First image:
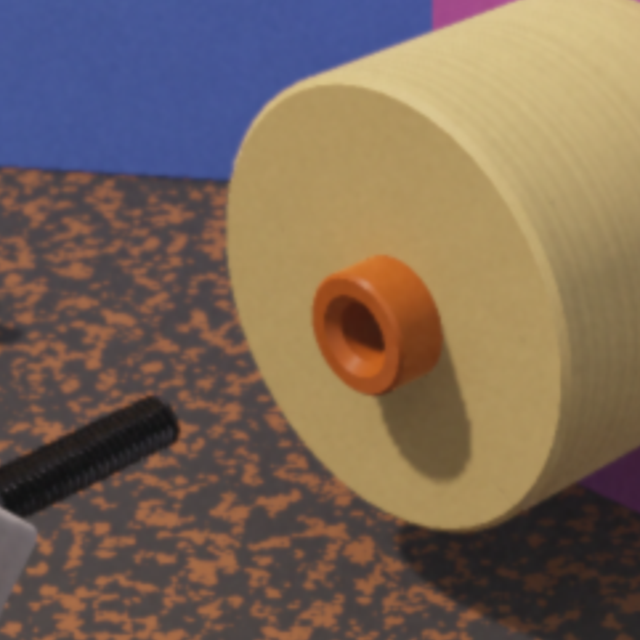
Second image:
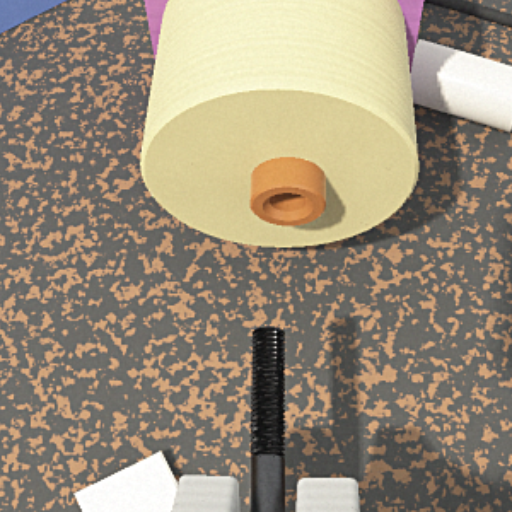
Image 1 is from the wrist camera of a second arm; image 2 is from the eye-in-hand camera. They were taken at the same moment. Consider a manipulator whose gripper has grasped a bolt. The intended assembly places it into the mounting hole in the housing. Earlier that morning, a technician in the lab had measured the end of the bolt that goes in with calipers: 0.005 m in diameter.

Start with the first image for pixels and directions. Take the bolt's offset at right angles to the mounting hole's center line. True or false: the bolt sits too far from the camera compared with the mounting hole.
True
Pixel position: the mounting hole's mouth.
(354, 336)
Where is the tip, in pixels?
(162, 420)
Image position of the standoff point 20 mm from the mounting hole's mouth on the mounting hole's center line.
(190, 413)
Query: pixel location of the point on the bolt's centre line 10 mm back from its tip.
(74, 462)
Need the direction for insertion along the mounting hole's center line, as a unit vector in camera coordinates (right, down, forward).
[0.69, -0.35, 0.63]
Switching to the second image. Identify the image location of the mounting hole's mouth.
(287, 207)
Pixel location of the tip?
(268, 332)
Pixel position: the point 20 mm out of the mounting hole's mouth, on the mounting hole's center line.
(285, 322)
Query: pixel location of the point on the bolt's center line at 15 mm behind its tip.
(267, 430)
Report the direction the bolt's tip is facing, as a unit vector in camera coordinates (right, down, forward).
[-0.01, -0.89, 0.46]
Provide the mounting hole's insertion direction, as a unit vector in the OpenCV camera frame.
[0.00, -0.89, 0.46]
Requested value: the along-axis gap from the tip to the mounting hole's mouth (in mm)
21.1
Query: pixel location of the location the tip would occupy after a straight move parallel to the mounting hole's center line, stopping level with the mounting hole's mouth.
(272, 211)
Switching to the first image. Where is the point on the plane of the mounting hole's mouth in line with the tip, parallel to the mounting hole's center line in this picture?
(335, 339)
